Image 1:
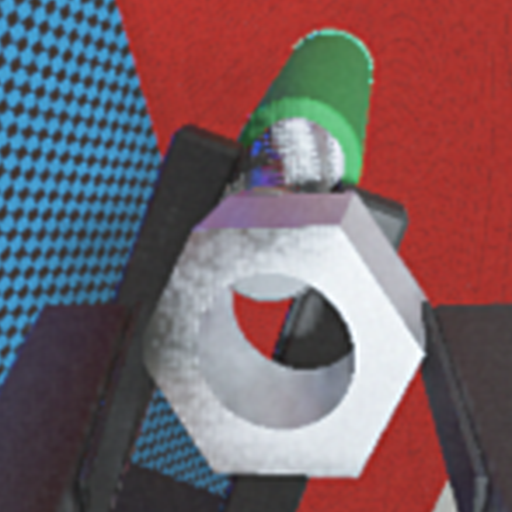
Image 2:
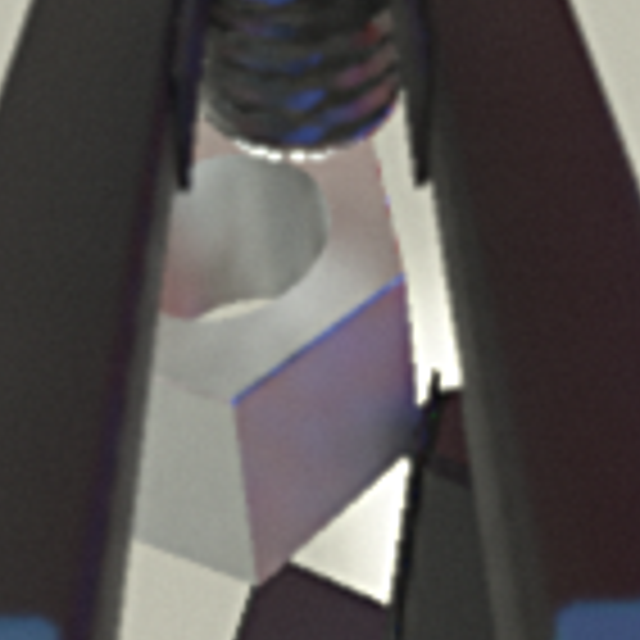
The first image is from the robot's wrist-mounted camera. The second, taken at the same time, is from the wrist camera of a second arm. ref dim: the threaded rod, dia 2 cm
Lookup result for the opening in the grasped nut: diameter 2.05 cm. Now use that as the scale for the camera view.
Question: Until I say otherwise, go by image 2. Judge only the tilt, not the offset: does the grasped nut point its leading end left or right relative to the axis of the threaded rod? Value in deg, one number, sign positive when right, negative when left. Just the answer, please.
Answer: -6
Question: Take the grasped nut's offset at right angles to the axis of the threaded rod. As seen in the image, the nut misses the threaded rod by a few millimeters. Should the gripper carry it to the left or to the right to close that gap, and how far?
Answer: To the right, 7.4 mm
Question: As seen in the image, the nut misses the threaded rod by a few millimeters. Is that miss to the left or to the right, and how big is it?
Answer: To the left, 7.4 mm
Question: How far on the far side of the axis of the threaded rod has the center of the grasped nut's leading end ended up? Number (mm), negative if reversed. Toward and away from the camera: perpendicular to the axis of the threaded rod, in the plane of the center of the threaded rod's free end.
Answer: -0.1
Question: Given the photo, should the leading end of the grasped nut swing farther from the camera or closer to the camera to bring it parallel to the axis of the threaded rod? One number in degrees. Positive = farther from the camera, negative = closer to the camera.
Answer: 2
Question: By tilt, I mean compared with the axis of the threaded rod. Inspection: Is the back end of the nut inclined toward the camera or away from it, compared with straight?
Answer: The back end is inclined 2° away from the camera.
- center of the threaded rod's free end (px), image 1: (265, 246)
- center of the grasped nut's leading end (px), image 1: (299, 302)
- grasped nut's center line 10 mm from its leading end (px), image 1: (285, 329)
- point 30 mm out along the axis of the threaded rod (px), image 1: (231, 337)
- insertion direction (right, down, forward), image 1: [0.11, -0.16, 0.98]
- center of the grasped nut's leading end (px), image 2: (224, 229)
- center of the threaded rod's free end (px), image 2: (299, 94)
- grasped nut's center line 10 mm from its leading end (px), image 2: (236, 323)
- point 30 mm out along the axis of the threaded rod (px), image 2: (303, 388)
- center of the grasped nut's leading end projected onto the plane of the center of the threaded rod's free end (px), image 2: (221, 98)
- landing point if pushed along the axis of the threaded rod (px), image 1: (308, 265)
